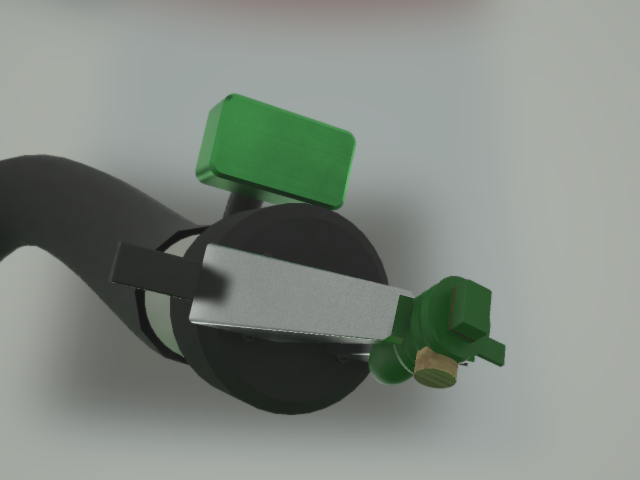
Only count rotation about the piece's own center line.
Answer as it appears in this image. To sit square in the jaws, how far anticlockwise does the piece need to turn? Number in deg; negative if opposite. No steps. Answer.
+11
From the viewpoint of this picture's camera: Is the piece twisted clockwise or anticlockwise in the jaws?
Clockwise
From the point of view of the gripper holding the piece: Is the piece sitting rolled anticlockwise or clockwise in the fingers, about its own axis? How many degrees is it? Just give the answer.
Anticlockwise, 11°
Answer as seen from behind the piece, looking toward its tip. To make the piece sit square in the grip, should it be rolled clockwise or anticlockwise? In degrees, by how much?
Clockwise, 11°
